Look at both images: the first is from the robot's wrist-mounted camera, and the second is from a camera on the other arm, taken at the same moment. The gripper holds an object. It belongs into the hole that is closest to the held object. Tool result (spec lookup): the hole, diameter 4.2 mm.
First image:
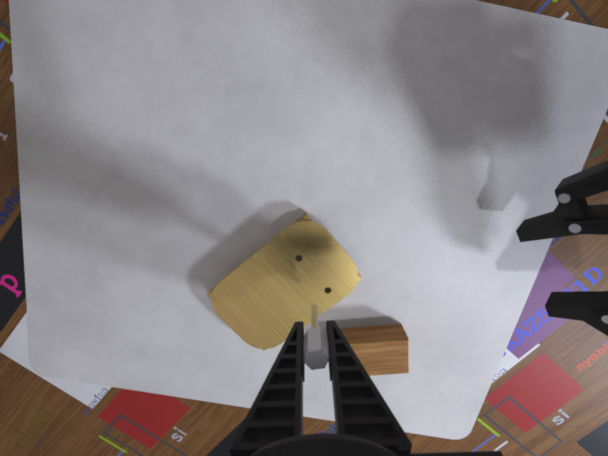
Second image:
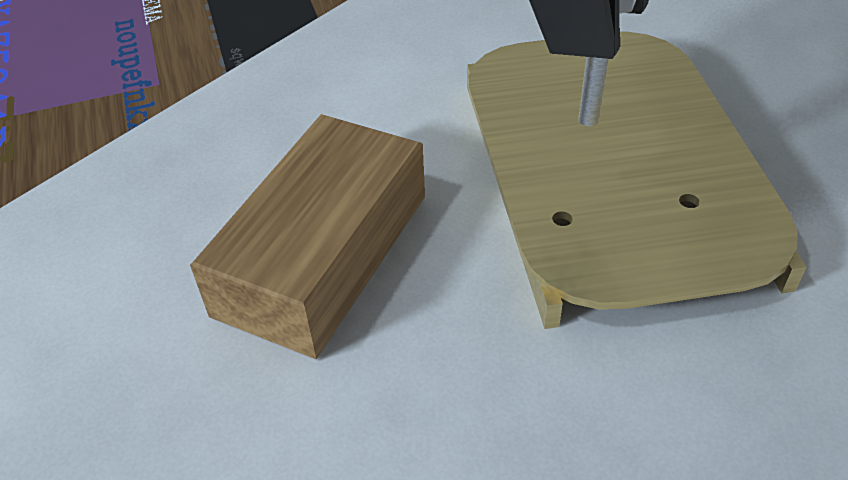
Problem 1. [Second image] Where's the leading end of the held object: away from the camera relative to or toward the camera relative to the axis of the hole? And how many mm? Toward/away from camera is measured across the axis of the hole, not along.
8 mm away
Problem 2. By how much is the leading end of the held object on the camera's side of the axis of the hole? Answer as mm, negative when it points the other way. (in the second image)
-8
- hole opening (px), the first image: (327, 290)
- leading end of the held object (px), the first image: (314, 307)
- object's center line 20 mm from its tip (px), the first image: (315, 328)
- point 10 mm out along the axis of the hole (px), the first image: (329, 298)
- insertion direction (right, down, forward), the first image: [0.01, -0.29, 0.96]
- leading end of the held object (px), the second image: (588, 119)
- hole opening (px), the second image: (562, 218)
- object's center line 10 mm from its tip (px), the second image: (594, 77)
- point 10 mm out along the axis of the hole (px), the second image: (566, 183)
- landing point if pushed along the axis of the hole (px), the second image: (578, 192)
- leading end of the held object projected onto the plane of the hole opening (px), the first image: (313, 290)
